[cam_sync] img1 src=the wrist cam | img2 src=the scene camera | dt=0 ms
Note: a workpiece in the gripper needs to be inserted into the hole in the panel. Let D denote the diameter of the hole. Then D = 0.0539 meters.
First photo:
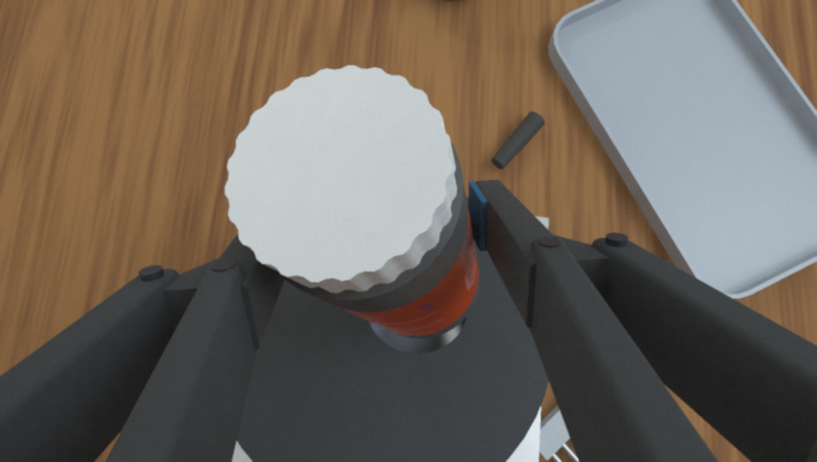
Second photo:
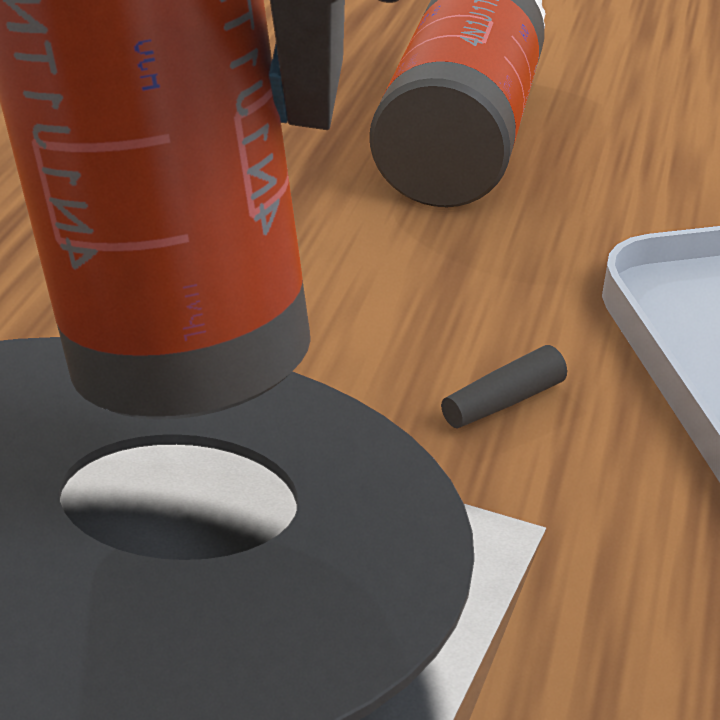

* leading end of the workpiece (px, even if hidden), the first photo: [421, 280]
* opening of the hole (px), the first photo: [416, 300]
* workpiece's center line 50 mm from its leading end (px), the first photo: [399, 251]
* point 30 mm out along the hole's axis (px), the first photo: [418, 281]
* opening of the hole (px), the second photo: [180, 492]
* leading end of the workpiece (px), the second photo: [192, 358]
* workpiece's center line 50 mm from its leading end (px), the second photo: [149, 139]
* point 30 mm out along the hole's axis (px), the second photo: [187, 374]
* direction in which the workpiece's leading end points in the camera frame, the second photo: [0.10, 0.86, 0.50]
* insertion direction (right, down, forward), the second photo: [-0.11, 0.90, 0.42]
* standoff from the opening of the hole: 34.5 mm
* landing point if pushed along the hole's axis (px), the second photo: [184, 494]
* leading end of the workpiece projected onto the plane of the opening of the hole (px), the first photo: [419, 302]
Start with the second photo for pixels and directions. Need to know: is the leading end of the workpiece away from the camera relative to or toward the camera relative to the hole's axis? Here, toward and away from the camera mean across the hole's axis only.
toward
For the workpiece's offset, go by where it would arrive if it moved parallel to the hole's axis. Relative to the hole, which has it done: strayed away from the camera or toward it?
toward
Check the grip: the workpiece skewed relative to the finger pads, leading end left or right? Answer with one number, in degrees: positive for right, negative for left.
+11.6
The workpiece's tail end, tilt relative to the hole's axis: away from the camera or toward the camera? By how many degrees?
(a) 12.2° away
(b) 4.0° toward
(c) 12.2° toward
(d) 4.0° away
b
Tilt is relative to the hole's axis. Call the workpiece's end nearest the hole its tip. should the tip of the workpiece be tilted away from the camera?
no
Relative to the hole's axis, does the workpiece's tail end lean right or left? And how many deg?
left, 12.6°
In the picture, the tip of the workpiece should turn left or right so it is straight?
left
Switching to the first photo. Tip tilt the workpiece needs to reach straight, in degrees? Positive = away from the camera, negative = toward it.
-8.7°
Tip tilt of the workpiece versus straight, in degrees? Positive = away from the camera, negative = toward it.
+8.7°
